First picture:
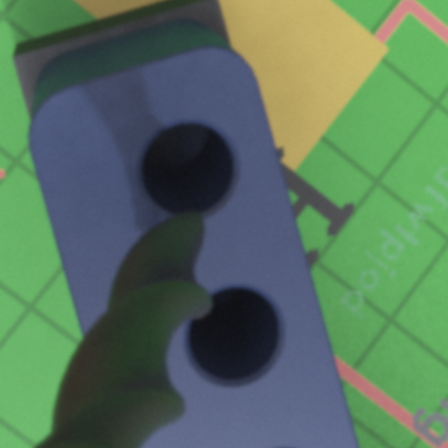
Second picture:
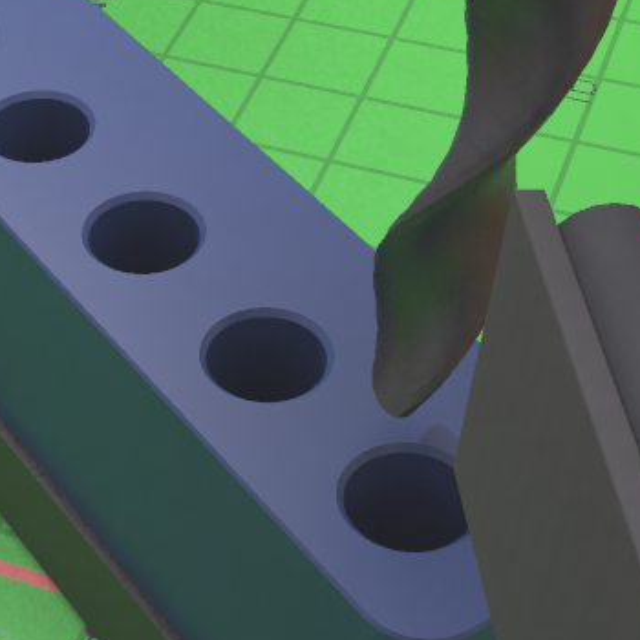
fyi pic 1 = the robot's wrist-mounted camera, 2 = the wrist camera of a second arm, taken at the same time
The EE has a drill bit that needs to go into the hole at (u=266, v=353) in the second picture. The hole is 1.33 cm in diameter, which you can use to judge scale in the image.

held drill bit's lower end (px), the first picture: (177, 253)
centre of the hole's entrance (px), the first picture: (235, 335)
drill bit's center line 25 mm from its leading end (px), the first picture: (154, 313)
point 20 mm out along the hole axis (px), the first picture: (256, 389)
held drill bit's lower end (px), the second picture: (398, 376)
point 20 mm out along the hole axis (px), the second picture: (271, 214)
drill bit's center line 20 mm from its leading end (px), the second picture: (455, 222)
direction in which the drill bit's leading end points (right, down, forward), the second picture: [-0.13, 0.70, 0.70]
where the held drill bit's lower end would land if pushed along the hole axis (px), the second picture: (393, 425)
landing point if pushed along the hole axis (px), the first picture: (173, 238)
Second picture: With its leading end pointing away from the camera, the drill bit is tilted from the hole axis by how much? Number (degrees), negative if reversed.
-4
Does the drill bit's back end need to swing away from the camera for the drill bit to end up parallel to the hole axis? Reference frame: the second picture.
no
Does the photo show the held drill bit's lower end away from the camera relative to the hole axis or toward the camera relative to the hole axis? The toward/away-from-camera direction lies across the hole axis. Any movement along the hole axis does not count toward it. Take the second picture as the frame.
toward
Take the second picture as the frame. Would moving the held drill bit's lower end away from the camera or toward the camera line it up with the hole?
away
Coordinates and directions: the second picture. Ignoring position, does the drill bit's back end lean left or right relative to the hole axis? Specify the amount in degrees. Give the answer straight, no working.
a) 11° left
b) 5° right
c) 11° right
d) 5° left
c
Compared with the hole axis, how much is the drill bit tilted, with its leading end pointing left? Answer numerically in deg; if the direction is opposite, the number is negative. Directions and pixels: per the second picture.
11
